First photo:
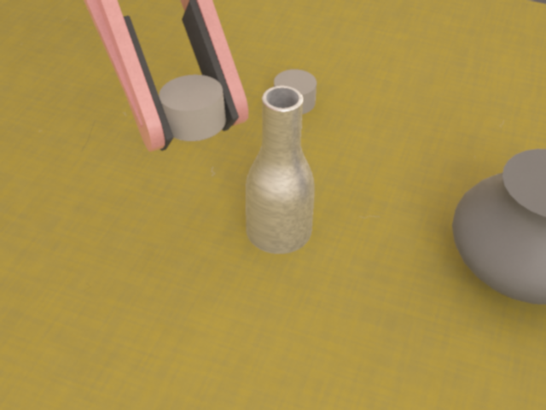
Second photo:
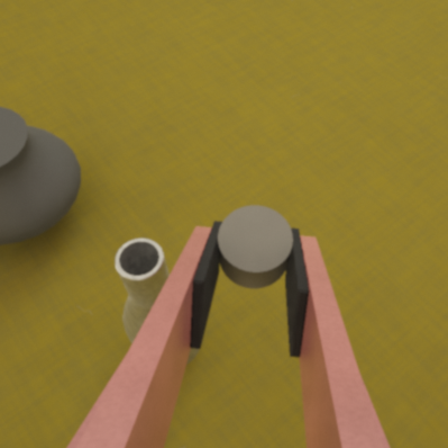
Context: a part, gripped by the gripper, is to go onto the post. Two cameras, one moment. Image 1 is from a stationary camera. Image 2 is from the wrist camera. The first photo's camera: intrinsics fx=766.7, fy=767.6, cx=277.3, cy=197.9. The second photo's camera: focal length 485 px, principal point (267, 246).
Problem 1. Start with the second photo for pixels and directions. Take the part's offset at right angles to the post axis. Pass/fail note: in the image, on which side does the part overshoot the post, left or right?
Right
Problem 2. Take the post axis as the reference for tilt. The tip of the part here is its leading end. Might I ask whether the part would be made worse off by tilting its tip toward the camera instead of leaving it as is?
No
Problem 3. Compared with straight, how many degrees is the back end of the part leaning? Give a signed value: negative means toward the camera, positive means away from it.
-5°
